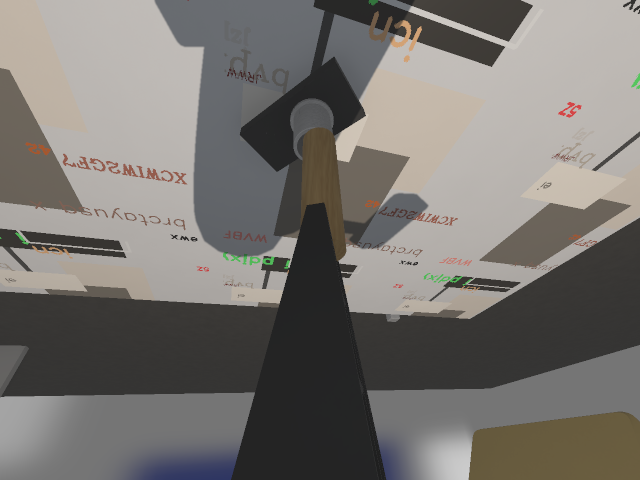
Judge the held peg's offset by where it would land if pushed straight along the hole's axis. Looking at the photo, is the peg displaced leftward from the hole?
No

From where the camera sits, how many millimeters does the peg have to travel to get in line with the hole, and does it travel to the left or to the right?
3.1 mm, to the left

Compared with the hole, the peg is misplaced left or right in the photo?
Right

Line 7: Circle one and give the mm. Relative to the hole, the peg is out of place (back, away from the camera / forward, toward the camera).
Forward, toward the camera, 2.9 mm

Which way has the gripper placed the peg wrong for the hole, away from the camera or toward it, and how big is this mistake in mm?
Toward the camera, 2.9 mm.

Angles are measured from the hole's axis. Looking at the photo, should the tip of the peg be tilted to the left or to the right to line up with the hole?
To the left.
